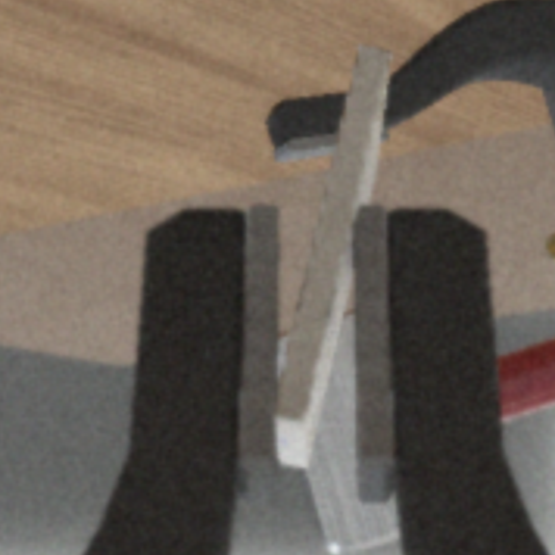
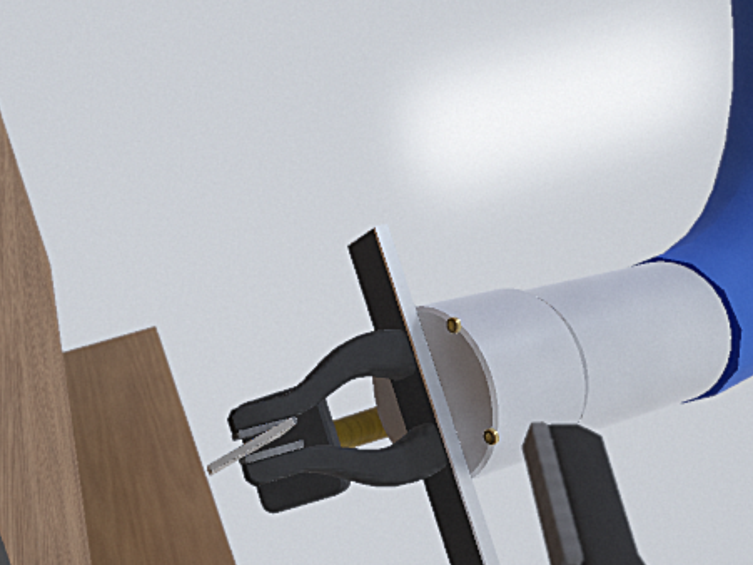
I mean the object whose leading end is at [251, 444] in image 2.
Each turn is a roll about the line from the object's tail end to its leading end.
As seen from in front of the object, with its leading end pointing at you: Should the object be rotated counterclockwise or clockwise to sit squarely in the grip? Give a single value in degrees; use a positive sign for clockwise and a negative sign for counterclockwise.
+13

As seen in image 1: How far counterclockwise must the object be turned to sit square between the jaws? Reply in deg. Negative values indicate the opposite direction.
+13
